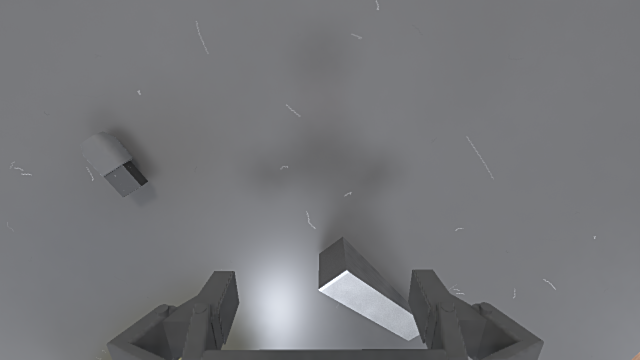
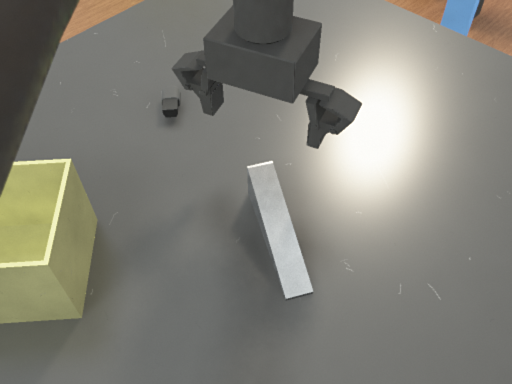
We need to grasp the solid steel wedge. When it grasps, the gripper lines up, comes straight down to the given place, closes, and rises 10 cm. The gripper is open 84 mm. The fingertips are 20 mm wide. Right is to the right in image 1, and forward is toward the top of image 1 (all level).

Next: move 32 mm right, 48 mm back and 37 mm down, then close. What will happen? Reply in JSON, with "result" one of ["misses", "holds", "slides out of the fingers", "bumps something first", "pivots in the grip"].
{"result": "slides out of the fingers"}

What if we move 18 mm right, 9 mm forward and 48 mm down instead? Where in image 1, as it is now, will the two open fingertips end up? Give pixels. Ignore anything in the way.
(284, 220) and (419, 219)

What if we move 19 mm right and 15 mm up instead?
(272, 311) and (463, 310)
